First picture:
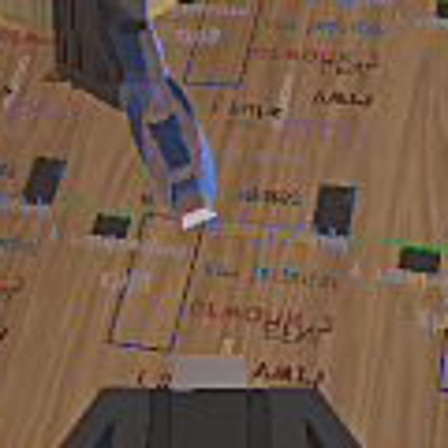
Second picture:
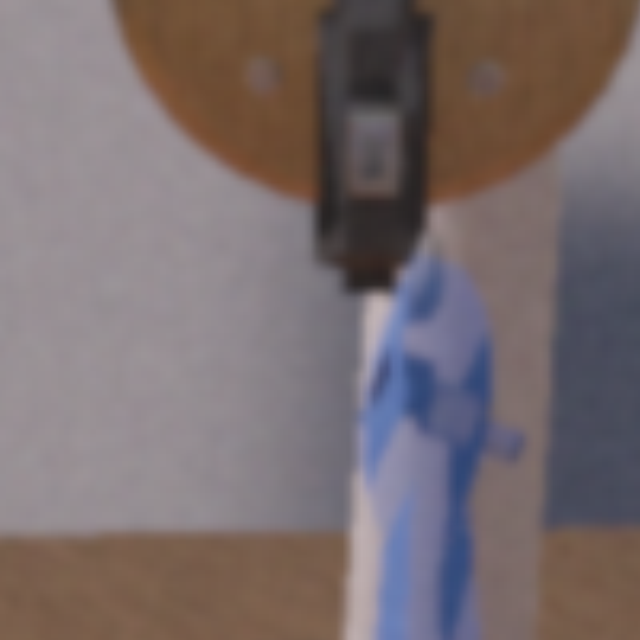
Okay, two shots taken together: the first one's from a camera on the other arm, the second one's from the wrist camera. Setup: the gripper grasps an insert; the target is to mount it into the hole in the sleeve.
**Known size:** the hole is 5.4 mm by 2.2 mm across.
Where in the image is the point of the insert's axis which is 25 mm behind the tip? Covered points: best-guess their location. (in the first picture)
[165, 128]
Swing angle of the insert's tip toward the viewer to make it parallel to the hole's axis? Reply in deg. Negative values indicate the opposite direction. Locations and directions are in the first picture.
-1.2
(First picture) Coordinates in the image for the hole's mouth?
[209, 369]
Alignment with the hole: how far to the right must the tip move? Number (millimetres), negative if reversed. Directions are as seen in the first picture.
+1.5
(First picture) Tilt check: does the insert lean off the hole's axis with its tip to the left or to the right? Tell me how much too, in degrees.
right, 10.6°
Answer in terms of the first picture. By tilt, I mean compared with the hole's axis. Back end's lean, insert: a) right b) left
b
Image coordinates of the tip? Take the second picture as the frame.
[428, 254]
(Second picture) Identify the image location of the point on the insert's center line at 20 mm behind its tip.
[426, 384]
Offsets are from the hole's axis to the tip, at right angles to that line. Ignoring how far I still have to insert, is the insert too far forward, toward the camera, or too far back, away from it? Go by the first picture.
It's too far forward.
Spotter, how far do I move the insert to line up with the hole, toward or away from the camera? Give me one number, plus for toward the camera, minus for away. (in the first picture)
-4.7 mm
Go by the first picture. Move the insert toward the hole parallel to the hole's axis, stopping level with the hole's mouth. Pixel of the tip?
[195, 334]
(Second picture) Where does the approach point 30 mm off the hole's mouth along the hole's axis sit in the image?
[371, 261]
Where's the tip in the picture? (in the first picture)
[196, 217]
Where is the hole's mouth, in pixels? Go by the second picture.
[373, 157]
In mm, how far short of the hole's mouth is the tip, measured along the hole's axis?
23.7 mm
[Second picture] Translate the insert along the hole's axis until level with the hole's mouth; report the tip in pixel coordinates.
[423, 172]
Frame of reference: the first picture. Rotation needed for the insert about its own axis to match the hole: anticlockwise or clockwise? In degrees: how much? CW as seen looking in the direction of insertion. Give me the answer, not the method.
anticlockwise, 19.8°
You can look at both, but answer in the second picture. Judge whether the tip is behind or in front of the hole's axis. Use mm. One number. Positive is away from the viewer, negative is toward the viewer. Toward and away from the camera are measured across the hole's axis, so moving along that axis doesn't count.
+1.6
